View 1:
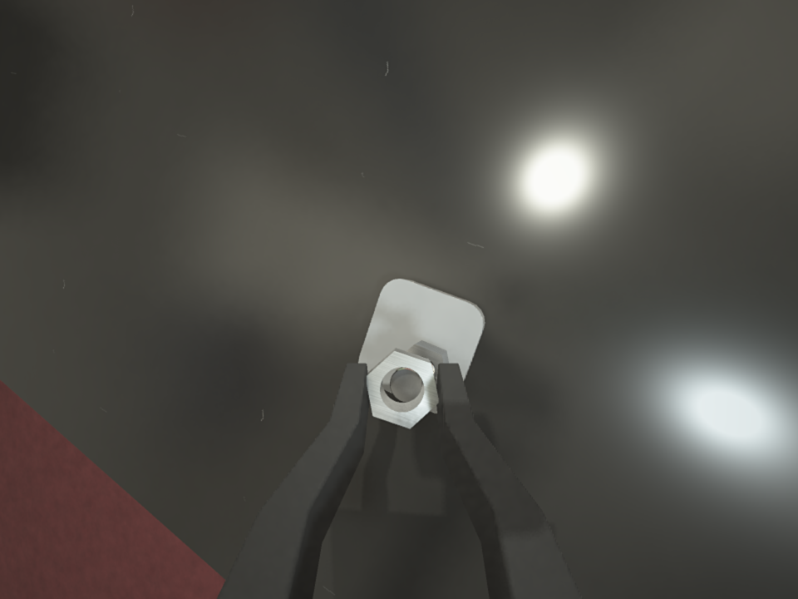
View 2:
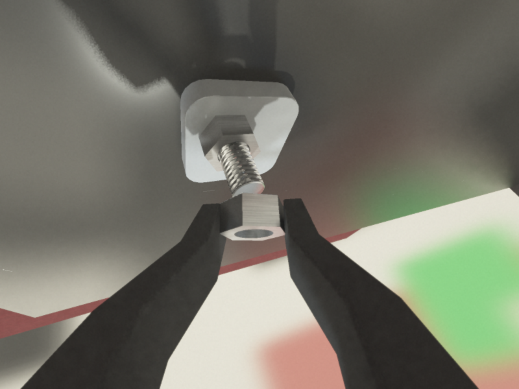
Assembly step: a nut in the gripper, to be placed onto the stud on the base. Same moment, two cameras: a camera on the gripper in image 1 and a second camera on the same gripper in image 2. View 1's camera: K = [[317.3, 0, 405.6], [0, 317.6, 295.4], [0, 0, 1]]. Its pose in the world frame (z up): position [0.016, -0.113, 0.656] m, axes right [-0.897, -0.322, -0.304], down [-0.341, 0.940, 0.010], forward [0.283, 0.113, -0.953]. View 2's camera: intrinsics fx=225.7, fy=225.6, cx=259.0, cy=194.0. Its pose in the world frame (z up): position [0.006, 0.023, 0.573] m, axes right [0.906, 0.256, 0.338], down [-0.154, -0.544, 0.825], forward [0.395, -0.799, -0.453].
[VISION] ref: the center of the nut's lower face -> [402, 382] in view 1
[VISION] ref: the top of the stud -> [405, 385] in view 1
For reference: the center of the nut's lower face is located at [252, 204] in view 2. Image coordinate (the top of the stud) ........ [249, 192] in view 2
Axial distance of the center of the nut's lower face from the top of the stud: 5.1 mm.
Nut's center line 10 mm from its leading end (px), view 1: [402, 387]
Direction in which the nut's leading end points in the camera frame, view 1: [0.00, 0.07, 1.00]
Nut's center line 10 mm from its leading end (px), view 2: [253, 226]
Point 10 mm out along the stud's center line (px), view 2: [256, 211]
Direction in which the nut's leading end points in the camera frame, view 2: [-0.04, -0.92, 0.39]
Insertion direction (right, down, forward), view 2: [-0.34, -0.82, 0.45]
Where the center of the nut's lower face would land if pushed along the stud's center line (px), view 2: [249, 195]
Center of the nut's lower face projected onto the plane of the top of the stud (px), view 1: [406, 379]
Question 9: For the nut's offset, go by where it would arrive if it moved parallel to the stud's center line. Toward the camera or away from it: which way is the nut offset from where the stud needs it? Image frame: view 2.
Away
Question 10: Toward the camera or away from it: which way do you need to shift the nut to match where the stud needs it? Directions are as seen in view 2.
Toward
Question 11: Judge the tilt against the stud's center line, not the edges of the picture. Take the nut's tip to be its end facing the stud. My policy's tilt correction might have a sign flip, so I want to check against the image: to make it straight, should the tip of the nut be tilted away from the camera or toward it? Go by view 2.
The tip should be tilted away from the camera.
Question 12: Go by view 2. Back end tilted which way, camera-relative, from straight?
Away from the camera.
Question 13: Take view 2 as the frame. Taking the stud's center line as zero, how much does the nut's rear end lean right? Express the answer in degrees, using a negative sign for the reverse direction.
-17.9
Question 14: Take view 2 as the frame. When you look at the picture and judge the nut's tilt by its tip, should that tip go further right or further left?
The tip should go further left.
